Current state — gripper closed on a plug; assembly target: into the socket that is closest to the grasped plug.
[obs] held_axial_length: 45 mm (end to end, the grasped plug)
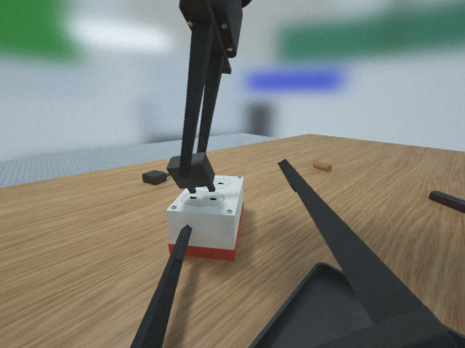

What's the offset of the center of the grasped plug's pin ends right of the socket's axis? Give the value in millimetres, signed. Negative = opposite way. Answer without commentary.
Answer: 0
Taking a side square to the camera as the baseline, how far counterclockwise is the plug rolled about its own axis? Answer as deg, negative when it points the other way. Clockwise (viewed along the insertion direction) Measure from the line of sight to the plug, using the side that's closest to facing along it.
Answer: -33
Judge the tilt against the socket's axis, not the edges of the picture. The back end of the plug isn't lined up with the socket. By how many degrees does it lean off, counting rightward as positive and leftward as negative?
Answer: -19°
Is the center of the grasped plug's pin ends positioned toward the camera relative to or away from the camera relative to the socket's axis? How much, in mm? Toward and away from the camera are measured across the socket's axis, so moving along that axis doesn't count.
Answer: Hard to tell from this view: somewhere between 6 mm toward and 4 mm away. A closer look or another angle would help.
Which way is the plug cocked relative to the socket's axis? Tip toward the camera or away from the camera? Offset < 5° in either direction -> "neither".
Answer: Away
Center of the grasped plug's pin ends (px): (203, 191)
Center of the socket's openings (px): (203, 198)
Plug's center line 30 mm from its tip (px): (192, 171)
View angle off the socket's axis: 64°
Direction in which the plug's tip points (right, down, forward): [0.25, 0.69, 0.68]
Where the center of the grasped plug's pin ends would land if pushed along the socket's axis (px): (203, 197)
